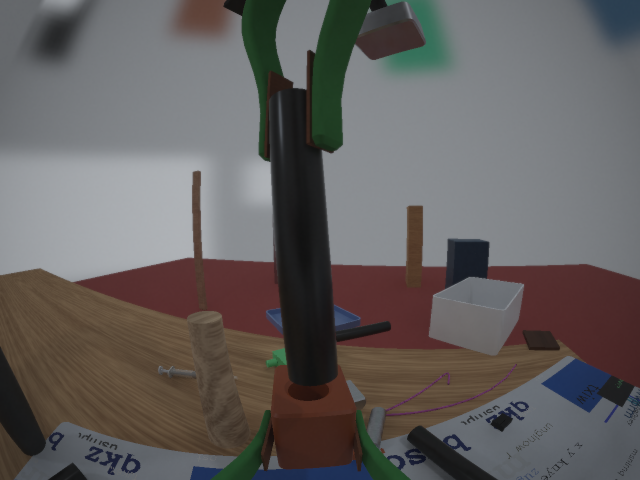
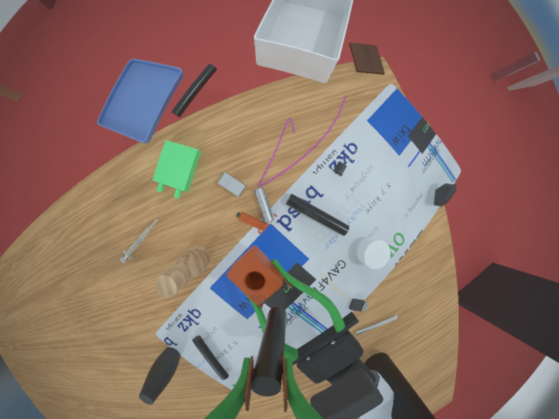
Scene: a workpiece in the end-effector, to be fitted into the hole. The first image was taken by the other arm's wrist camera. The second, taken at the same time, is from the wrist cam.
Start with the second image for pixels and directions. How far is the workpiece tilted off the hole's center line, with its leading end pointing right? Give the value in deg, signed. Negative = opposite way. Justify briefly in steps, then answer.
Leading end at (277, 314)
50 mm back along its center line: (272, 346)
If it were straight, that would be at (278, 346)
The difference has a component of 5.5 px left
At about 1.47 px/mm, that's 5.5 / 1.47 = 3.7 mm
Its tail end leans asin(3.7 / 50) = 4° that way, so its leading end points right
So: +4

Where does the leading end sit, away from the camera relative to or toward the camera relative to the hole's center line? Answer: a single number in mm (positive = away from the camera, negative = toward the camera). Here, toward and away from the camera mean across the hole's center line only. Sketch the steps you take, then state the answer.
The second image: leading end at (277, 314), hole at (254, 281)
The first image: leading end at (313, 373), hole at (308, 387)
Let g be the gap along the axis, d the offset away from the second image's camera, and s the offset to the right in the second image
s ≈ 24.2 mm
In the second image it looks 23.7 mm out along the axis: 0.33 g + 0.93 d - 0.15 s = 23.7
In the first image it looks 4.6 mm out along the axis: 0.83 g - 0.38 d - 0.41 s = 4.6
Solving: g = 26.6 mm, d = 19.9 mm
So: +19.9

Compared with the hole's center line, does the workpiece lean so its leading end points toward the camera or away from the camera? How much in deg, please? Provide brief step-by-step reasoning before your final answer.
Leading end at (277, 314)
50 mm back along its center line: (272, 346)
If it were straight, that would be at (278, 346)
The difference has a component of 0.7 px away from the camera
At about 1.14 px/mm, that's 0.7 / 1.14 = 0.6 mm
Its tail end leans asin(0.6 / 50) = 1° that way, so its leading end points toward the camera
So: Toward, 1°

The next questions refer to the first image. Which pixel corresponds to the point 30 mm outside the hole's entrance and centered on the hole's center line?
(306, 331)

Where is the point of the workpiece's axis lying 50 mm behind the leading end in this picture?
(300, 220)

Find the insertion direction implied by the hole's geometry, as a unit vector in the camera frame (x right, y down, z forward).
[0.01, 1.00, 0.03]

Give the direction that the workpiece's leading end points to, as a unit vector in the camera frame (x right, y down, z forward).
[0.07, 1.00, -0.01]

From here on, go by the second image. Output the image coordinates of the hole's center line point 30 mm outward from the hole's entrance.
(251, 292)

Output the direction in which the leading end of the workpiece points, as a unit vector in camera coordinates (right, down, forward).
[0.06, -0.01, 1.00]

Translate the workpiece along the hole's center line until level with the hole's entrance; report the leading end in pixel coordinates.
(277, 302)

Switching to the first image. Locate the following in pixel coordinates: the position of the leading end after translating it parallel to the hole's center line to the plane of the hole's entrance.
(314, 430)

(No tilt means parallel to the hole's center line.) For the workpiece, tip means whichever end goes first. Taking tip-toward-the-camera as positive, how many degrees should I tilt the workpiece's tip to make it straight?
-3 degrees

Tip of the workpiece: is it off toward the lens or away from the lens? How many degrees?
Toward the lens, 3°
